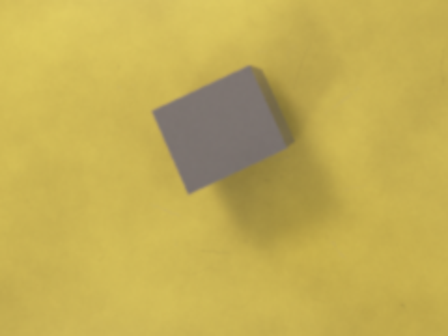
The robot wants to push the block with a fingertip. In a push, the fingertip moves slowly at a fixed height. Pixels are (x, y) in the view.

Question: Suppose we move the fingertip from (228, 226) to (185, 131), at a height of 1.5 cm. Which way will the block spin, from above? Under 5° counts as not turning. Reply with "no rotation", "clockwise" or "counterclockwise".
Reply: clockwise
